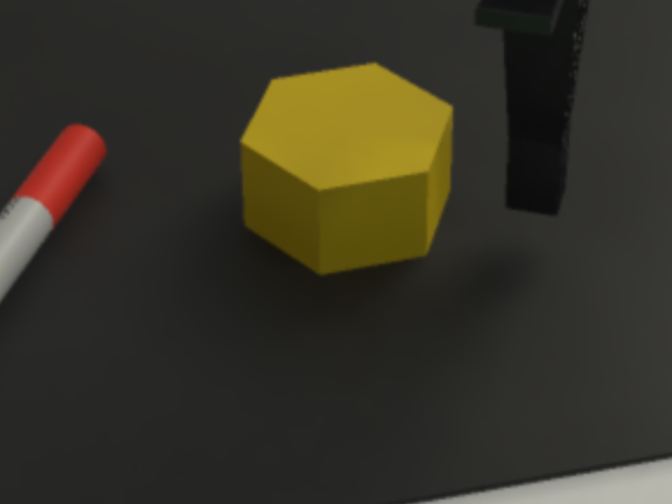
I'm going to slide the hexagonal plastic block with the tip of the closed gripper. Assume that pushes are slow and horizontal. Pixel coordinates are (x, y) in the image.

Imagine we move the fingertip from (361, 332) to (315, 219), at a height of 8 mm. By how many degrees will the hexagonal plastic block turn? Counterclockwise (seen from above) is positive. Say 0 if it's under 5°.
-25
